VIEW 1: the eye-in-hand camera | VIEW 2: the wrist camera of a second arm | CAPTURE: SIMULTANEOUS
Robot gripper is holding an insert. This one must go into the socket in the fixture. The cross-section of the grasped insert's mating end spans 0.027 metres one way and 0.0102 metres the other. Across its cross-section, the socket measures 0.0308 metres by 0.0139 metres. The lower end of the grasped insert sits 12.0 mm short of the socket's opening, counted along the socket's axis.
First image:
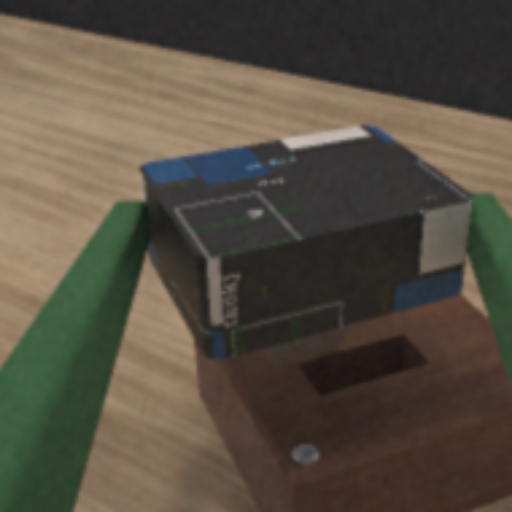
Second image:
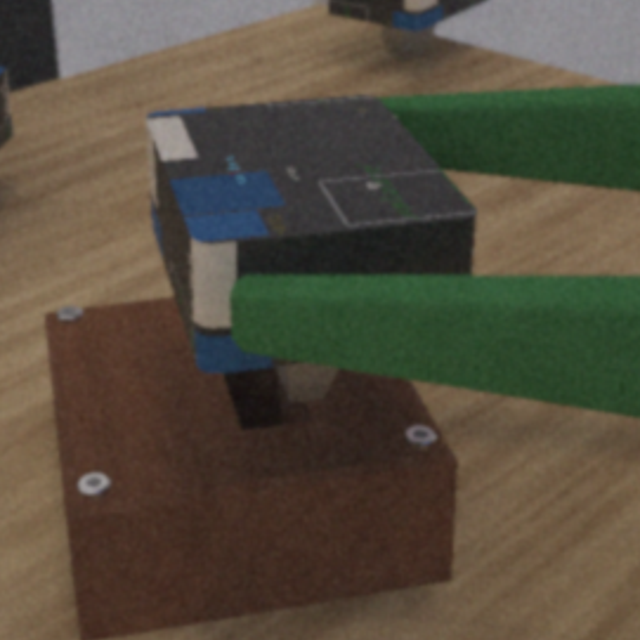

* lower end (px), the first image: (301, 349)
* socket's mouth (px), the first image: (363, 363)
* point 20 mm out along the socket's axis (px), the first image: (365, 296)
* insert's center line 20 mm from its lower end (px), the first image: (301, 277)
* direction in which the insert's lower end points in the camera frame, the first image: [-0.01, 0.87, 0.50]
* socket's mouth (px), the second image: (261, 382)
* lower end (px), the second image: (296, 378)
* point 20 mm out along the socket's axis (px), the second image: (258, 295)
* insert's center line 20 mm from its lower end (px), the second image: (296, 282)
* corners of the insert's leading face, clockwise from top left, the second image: (272, 358), (302, 355), (322, 398), (290, 403)
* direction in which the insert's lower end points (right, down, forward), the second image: [0.01, 0.90, 0.44]
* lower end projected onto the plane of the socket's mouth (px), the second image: (297, 432)
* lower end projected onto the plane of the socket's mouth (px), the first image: (301, 390)

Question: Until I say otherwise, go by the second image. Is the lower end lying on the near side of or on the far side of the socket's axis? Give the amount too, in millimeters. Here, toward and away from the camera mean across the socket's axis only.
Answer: 17 mm to the near side

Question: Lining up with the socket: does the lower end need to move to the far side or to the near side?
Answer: far side

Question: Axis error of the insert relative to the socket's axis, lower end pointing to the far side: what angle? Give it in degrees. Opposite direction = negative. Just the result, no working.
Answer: 0

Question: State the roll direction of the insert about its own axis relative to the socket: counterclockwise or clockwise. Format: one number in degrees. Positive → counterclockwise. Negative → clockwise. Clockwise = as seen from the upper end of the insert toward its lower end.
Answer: 0

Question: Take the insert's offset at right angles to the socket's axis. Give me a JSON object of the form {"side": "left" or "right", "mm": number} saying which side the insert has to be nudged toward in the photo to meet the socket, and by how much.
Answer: {"side": "left", "mm": 7}

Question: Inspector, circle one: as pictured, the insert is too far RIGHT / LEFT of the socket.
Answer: Right

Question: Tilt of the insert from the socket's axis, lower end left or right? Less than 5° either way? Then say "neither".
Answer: neither

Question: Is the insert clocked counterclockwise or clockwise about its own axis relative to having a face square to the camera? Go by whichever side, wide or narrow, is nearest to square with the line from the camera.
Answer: counterclockwise

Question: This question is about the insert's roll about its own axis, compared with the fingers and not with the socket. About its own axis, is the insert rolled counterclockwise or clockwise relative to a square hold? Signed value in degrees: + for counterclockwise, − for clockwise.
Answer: +24

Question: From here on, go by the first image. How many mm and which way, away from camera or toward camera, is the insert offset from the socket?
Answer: 11 mm toward the camera.

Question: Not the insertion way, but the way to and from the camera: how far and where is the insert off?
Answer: 11 mm too close to the camera
